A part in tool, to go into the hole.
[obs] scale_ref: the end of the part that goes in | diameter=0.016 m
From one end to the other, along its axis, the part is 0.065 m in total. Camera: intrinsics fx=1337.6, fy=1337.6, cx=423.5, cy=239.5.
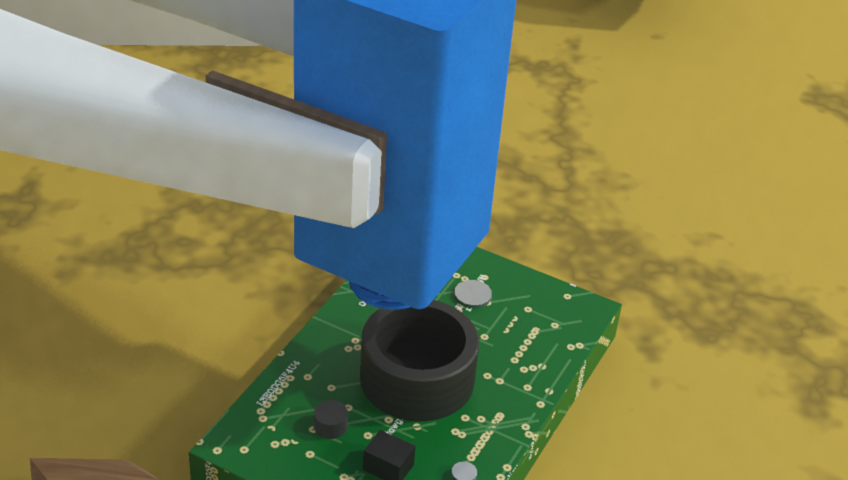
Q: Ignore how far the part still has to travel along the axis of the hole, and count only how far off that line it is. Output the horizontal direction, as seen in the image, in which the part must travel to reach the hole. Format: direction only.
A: right
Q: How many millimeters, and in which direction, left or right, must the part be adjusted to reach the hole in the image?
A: 6 mm, right
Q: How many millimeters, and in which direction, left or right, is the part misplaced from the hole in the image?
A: 6 mm, left
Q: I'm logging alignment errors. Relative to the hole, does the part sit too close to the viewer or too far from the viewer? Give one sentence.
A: It sits too far from the viewer.
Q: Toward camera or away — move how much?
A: 4 mm toward the camera.
